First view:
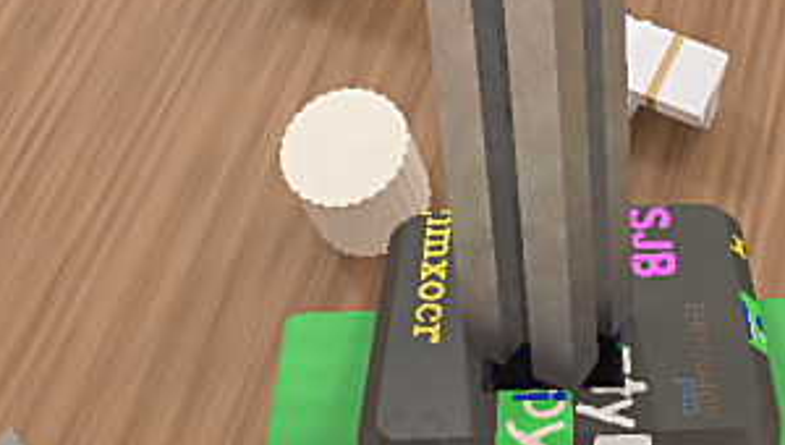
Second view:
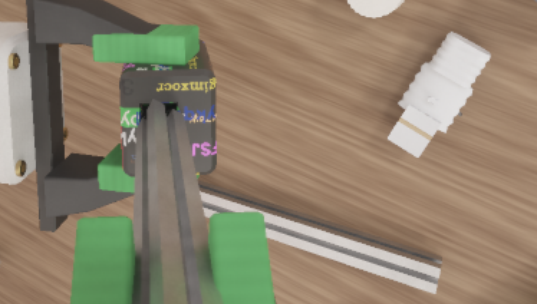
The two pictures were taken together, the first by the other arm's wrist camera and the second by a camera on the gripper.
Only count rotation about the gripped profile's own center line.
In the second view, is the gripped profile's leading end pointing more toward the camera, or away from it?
Away

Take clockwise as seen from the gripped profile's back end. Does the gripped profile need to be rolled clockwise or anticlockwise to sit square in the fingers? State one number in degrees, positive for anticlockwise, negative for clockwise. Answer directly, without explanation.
30.0
